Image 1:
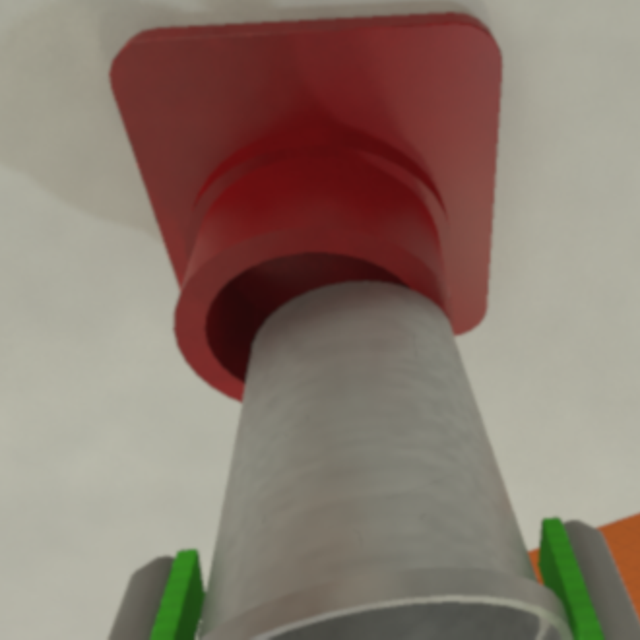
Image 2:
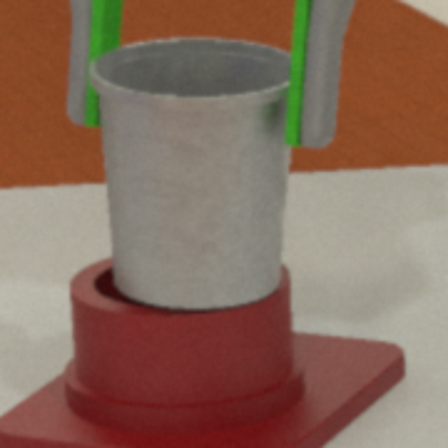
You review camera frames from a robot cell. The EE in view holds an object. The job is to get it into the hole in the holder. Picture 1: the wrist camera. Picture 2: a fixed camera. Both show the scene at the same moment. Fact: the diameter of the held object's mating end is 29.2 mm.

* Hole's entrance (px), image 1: (317, 333)
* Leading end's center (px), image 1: (355, 354)
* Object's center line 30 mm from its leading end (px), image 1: (372, 587)
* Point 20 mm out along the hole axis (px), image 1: (309, 469)
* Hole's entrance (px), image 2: (179, 279)
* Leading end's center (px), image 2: (196, 280)
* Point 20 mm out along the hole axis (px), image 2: (174, 170)
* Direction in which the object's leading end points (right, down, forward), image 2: [0.00, 0.88, 0.48]
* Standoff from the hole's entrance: 1.5 mm
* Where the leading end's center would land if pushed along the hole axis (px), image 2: (197, 288)
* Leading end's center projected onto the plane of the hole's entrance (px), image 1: (354, 346)
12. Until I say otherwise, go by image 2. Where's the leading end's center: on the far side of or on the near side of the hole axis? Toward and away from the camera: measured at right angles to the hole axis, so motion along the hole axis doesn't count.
Near side
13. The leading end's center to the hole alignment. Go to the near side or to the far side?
Far side
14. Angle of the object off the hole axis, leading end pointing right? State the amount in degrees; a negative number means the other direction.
-3
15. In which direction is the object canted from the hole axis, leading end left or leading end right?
Left
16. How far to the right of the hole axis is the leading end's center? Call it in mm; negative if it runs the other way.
3.0
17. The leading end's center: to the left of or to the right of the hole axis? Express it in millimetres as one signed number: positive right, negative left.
3.0
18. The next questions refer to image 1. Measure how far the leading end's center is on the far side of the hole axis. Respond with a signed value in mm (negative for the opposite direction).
3.0
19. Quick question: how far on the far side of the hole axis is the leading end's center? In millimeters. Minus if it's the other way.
3.0
